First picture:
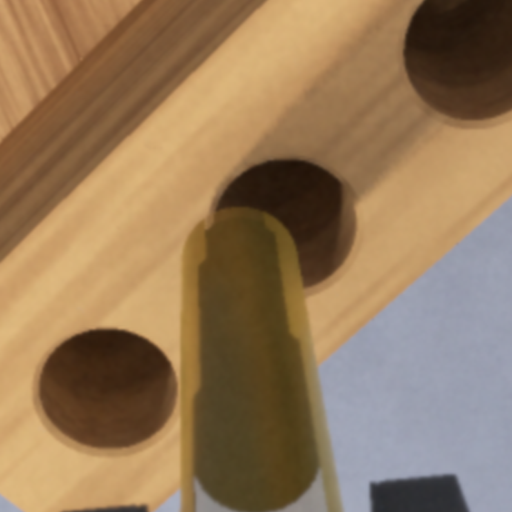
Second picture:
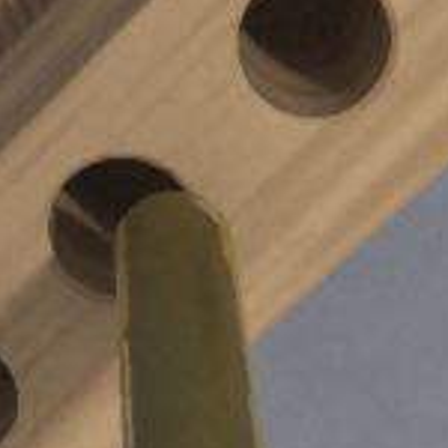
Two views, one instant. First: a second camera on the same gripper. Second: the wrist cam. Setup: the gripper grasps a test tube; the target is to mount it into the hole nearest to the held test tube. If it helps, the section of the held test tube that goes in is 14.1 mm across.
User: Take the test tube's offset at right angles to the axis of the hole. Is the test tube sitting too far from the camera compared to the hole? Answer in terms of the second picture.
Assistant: No
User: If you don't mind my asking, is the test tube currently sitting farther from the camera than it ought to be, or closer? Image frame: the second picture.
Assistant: closer
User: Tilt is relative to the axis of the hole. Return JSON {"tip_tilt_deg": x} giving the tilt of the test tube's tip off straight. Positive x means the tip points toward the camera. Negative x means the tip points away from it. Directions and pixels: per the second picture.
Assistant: {"tip_tilt_deg": 5.6}
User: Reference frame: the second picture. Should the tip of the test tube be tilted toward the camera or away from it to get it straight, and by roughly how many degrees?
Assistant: Away from the camera, 5.6°
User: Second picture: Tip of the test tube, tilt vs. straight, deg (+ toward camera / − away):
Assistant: 5.6°
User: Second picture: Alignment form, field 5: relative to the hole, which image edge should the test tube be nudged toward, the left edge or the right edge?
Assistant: Left edge
